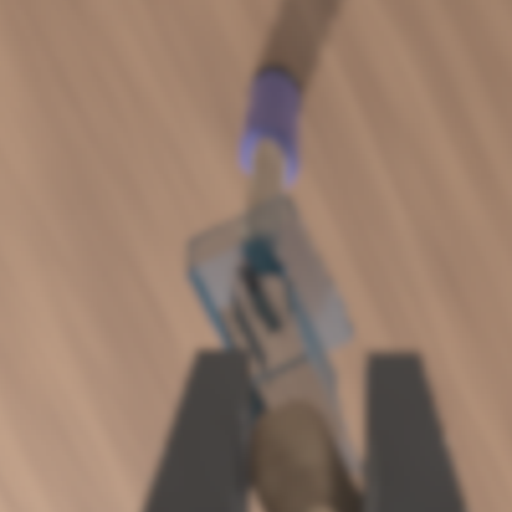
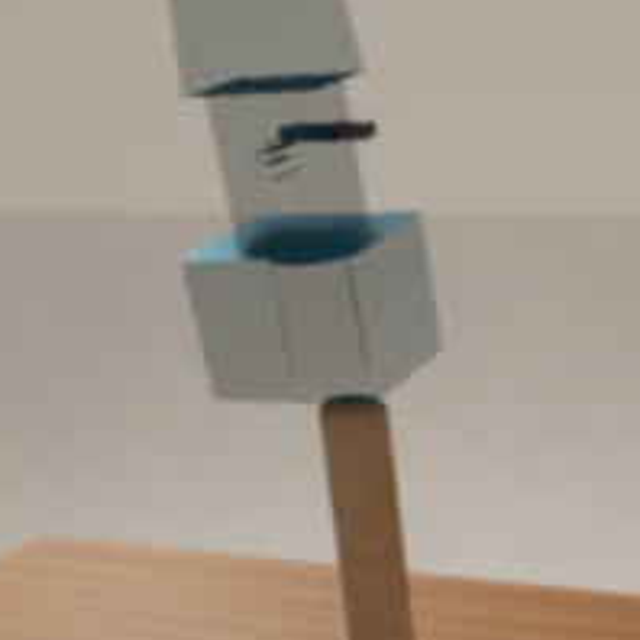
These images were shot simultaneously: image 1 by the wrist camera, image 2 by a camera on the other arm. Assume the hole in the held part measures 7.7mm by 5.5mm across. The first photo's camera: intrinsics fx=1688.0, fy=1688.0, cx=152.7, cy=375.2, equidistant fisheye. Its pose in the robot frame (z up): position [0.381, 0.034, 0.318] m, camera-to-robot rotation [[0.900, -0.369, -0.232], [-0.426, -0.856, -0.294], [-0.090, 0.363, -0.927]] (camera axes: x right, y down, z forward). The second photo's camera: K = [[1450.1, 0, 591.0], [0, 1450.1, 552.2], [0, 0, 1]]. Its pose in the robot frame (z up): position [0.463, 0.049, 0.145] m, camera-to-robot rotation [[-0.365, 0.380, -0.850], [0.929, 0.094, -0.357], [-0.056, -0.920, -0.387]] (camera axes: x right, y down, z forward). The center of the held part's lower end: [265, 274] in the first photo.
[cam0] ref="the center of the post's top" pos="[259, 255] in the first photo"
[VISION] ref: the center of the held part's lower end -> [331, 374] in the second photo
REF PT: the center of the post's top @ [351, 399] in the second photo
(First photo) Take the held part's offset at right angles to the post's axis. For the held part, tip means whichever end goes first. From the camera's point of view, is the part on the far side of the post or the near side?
The far side
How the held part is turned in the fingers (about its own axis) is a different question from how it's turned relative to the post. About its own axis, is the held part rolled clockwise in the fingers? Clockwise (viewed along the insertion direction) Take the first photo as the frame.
no
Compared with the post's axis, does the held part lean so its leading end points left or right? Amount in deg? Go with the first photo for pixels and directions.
left, 5°
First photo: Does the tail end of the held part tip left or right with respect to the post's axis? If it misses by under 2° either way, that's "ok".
right
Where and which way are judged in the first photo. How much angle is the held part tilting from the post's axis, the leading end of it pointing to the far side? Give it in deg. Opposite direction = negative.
1
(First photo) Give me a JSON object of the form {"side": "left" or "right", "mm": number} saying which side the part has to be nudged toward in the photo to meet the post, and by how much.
{"side": "left", "mm": 1}
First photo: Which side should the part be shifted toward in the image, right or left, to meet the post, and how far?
Left, 1 mm
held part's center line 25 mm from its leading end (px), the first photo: [277, 336]
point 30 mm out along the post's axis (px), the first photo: [251, 333]
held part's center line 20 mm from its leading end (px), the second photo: [289, 162]
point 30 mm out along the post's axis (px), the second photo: [310, 69]
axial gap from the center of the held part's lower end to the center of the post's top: 2 mm
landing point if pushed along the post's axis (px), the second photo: [334, 398]
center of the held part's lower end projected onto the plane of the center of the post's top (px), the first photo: [265, 268]
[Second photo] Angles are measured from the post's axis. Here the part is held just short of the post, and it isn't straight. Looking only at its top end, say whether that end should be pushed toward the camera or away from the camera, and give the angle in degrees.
Away from the camera, 3°
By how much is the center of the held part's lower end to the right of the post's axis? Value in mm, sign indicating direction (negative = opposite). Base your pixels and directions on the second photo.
-2
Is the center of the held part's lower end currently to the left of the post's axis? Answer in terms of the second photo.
yes
